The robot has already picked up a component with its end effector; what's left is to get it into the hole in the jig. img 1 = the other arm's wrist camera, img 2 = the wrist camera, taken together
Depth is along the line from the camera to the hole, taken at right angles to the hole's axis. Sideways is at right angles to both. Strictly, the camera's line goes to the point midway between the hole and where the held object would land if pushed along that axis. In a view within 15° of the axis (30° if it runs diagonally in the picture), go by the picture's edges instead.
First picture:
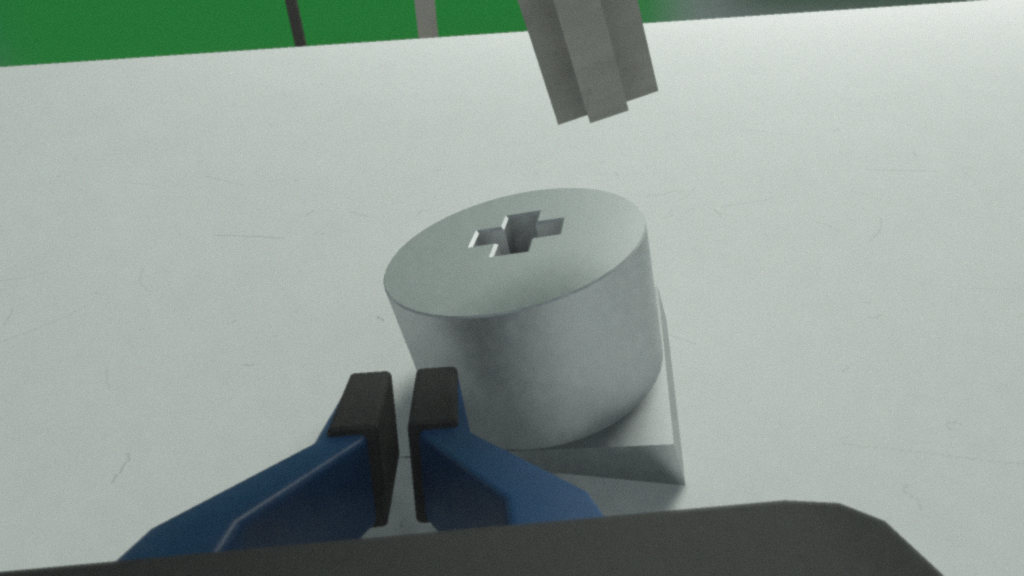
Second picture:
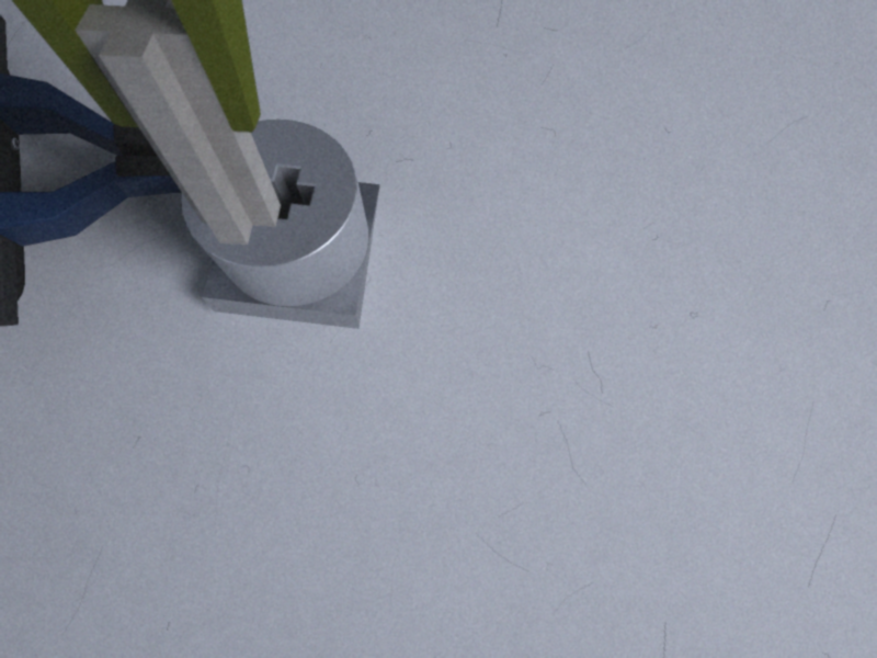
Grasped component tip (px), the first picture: (606, 103)
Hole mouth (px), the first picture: (516, 232)
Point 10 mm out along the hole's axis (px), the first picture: (507, 195)
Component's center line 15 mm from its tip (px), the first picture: (587, 34)
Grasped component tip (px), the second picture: (241, 214)
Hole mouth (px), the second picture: (282, 191)
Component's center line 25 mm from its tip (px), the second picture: (209, 152)
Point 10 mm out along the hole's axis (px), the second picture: (274, 175)
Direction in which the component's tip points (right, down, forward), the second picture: [-0.02, 0.44, 0.90]
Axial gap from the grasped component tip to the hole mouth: 27.1 mm
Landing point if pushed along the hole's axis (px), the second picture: (268, 255)
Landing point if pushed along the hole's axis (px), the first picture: (622, 214)

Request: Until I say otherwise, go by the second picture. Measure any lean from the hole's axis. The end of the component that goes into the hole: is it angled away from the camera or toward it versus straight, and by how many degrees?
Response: Toward the camera, 6°

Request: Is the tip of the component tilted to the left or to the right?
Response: The tip is tilted to the left.

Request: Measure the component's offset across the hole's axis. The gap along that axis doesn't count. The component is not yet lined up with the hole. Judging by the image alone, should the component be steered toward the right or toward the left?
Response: Toward the right

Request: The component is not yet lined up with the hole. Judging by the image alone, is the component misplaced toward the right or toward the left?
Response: Toward the left

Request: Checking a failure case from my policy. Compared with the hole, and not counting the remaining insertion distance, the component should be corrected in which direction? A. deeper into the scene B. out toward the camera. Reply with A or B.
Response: A

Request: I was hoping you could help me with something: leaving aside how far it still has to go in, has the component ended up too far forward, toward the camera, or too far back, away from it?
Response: forward

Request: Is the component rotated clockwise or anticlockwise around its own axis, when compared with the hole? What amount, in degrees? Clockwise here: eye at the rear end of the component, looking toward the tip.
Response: 4° anticlockwise

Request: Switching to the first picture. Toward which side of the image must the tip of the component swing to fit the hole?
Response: Left

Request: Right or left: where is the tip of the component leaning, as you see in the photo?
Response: right
